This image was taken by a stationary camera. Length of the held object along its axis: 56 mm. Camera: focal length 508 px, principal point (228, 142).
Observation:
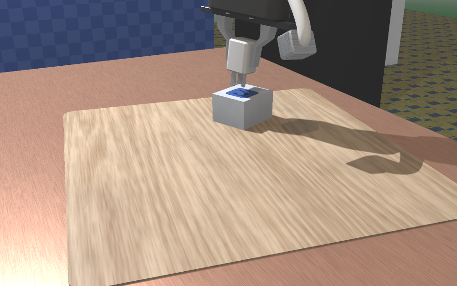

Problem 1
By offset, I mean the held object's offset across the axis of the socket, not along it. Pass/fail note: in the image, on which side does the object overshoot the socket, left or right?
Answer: Left
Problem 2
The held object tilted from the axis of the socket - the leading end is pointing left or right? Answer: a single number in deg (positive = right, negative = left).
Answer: -6
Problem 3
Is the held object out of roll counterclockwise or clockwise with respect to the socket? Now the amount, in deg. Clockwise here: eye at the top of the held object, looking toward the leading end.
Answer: Can't tell exactly from this view: somewhere between 28° clockwise and 6° counterclockwise. A closer look or another angle would help.
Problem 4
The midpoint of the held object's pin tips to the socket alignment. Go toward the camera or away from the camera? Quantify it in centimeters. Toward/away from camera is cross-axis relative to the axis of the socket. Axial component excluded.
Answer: Can't tell exactly from this view: somewhere between 0.0 cm and 1.7 cm away. A closer look or another angle would help.
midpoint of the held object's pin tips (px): (239, 85)
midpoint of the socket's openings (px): (242, 93)
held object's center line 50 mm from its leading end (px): (243, 44)
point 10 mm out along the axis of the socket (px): (242, 85)
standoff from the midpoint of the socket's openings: 1.0 cm
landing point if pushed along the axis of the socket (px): (239, 93)
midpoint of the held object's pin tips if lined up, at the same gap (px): (242, 84)
